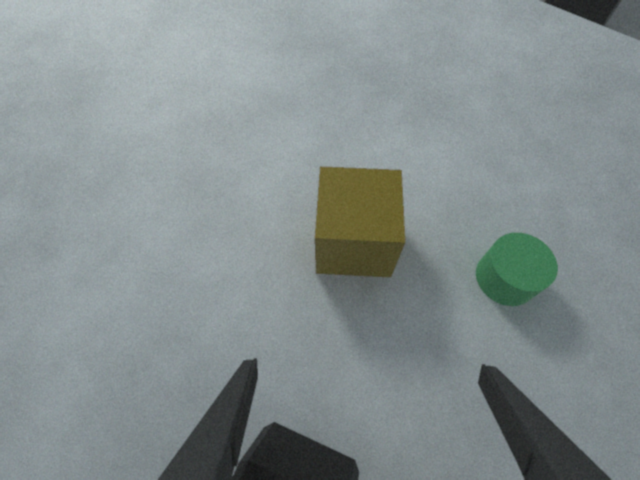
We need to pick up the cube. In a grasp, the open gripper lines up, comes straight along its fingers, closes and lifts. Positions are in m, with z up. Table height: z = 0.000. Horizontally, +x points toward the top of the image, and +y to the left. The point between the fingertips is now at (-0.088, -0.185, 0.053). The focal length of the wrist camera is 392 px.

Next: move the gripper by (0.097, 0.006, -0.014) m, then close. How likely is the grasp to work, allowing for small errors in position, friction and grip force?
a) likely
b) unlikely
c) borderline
a
